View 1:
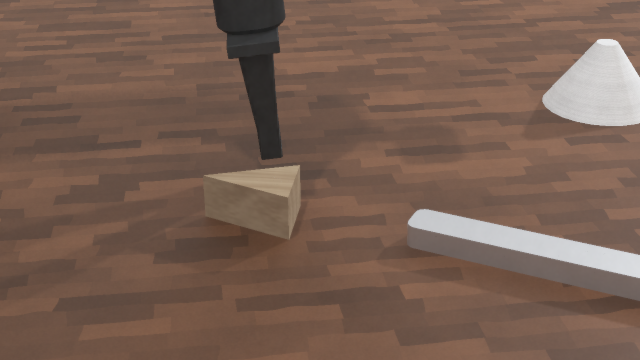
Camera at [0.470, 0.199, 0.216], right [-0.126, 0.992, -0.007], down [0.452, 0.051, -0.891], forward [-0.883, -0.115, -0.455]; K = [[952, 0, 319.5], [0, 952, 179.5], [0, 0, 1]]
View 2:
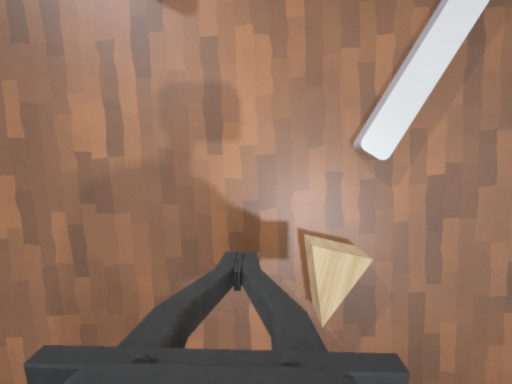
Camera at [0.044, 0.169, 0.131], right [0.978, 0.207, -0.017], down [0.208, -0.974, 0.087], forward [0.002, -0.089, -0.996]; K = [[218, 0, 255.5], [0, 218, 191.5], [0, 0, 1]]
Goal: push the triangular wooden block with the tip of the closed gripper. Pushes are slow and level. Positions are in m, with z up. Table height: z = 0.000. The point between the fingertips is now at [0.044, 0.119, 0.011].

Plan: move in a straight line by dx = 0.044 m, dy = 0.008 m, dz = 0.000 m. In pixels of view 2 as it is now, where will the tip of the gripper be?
[320, 263]

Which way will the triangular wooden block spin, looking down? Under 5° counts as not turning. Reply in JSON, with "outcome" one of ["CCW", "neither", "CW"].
{"outcome": "CW"}

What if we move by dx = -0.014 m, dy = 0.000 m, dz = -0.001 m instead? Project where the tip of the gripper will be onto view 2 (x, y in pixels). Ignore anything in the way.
[217, 254]

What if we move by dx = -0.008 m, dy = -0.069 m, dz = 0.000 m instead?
[204, 368]
